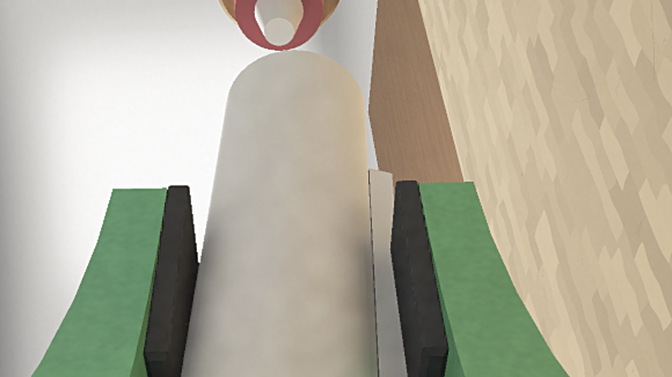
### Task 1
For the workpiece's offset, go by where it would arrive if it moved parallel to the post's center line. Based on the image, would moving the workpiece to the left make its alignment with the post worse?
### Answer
No

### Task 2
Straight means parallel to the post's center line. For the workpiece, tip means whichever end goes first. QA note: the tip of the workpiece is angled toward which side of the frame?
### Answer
Right

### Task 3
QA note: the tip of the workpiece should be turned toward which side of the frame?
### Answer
Left
